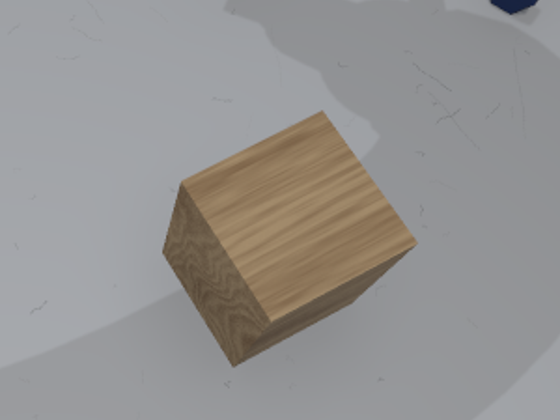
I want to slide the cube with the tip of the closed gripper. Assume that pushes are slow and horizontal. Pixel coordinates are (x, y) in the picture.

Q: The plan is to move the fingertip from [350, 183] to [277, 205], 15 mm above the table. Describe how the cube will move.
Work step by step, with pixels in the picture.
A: In the picture, it goes mostly left.
The center of mass is at [274, 248]. Projected to the push's height, it's at [265, 262].
The push's line passes above the center of mass.
Pushing left, above the center of mass, turns it counterclockwise.
Answer: It slides, and turns counterclockwise by about 25° (seen from above).
